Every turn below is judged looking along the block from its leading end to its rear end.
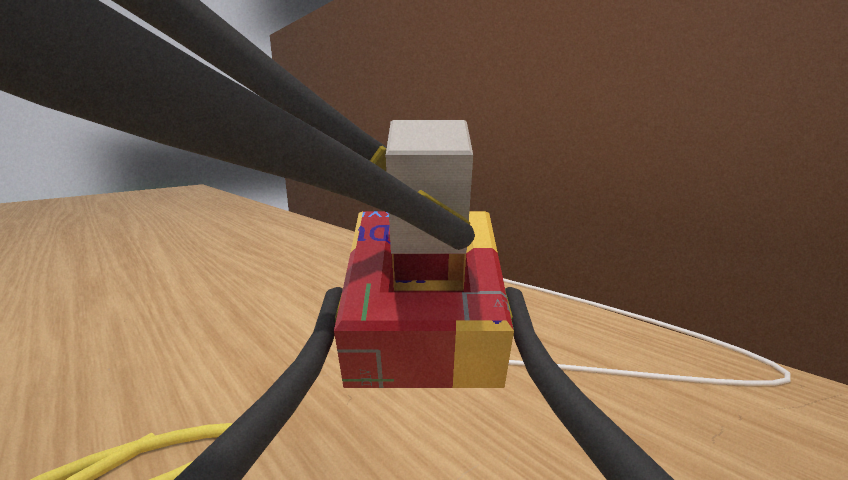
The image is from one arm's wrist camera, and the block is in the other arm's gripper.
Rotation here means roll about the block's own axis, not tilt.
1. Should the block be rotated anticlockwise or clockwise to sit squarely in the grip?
clockwise
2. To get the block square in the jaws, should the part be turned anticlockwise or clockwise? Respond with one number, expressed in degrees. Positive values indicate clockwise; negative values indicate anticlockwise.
23.2
